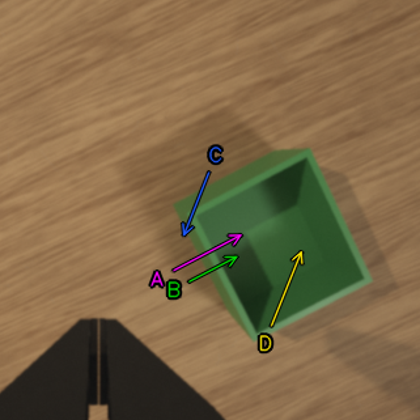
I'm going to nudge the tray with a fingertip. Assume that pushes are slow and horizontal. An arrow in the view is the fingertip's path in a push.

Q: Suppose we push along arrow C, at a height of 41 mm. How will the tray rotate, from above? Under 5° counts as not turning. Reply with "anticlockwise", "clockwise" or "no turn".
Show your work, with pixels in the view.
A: The push goes from (209, 172) to (183, 234).
In the view, it goes mostly down.
The center of mass is at (262, 238). Projected to the push's height, it's at (275, 245).
The push's line passes left of the center of mass.
Pushing down, left of the center of mass, turns it counterclockwise.
Answer: anticlockwise
